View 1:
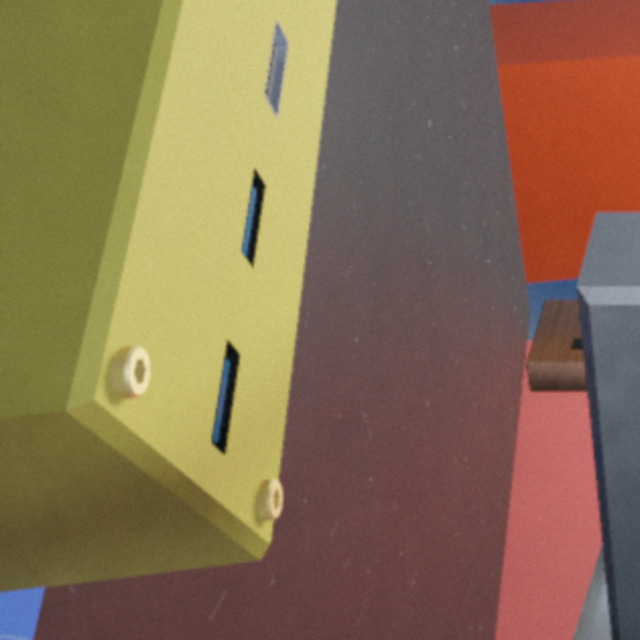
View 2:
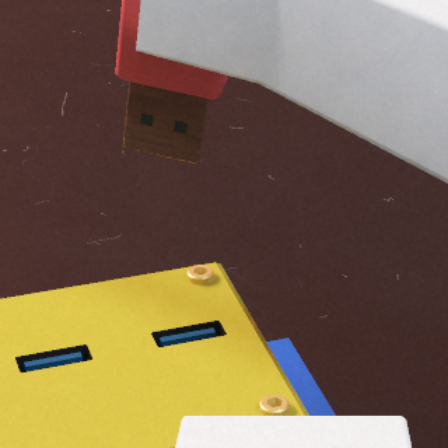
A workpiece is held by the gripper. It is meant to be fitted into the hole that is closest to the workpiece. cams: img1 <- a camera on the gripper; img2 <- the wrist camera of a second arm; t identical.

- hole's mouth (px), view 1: (226, 396)
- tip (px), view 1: (537, 344)
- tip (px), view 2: (162, 150)
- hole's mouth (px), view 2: (189, 333)
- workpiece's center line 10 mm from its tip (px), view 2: (169, 91)
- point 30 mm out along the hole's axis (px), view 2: (184, 177)
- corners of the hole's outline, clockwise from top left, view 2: (150, 332), (219, 320), (227, 335), (158, 347)
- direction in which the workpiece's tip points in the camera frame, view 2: [-0.17, 0.75, 0.64]
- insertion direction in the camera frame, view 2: [-0.03, 0.76, 0.64]
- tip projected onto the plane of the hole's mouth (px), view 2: (170, 333)
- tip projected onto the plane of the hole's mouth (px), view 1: (233, 375)
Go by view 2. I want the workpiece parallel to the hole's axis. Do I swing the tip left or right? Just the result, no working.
right
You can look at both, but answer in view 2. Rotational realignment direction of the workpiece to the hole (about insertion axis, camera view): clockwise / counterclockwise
counterclockwise
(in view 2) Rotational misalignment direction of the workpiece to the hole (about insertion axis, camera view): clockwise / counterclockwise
clockwise
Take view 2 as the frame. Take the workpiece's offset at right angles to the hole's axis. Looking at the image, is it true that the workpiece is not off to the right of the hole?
Yes
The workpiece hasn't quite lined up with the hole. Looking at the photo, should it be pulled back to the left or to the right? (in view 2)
It should be pulled back to the right.
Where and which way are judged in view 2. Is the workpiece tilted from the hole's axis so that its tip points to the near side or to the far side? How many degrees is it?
far side, 1°
